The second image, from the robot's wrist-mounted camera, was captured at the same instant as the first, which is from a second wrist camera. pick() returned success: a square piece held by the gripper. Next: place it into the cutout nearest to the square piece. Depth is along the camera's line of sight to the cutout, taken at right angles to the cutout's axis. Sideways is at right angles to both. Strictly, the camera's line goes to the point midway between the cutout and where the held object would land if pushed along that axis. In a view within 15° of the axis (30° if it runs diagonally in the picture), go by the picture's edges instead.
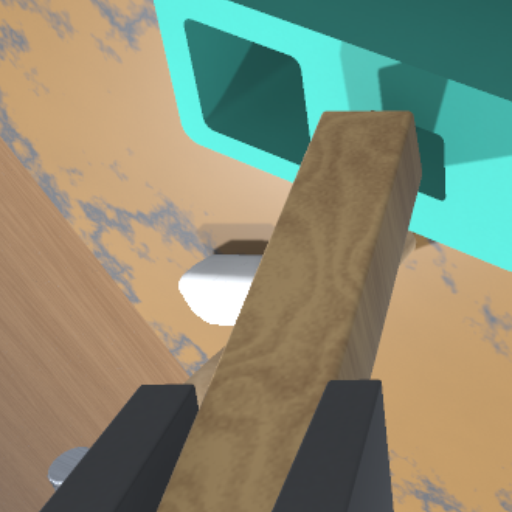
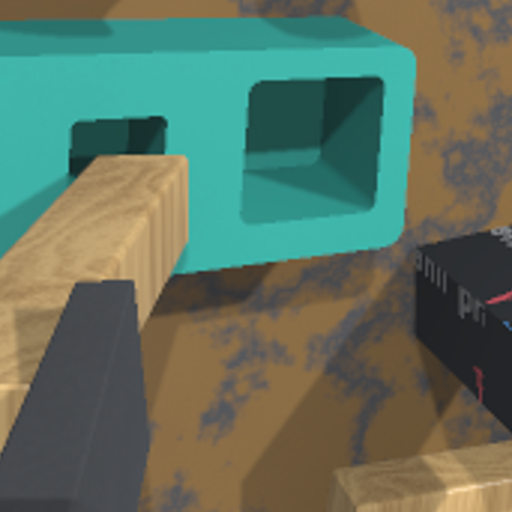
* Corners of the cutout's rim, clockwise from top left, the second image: (71, 121), (167, 115), (161, 204), (65, 213)
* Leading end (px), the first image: (373, 143)
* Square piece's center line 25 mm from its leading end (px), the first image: (337, 253)

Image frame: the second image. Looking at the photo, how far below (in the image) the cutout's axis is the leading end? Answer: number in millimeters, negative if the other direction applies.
5
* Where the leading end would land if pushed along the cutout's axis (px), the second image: (136, 190)
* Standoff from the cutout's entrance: 5 mm

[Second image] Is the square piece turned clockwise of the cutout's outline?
No.

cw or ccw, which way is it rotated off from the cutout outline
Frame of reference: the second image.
ccw
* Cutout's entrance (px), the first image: (407, 156)
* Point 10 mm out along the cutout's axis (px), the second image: (129, 183)
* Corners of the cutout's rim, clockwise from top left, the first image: (368, 108), (443, 136), (445, 202), (373, 174)

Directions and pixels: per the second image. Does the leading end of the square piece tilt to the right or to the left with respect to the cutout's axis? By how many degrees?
Right, 25°

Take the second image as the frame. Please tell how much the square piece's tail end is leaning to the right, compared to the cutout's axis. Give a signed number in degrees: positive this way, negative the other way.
-25
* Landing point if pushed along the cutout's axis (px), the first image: (390, 129)
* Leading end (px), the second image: (142, 199)
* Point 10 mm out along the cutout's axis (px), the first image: (371, 190)
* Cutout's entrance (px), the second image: (117, 163)

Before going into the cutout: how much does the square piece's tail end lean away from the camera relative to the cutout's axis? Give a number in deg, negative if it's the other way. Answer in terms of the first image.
-15

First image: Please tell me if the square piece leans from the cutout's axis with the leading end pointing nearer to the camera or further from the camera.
Further
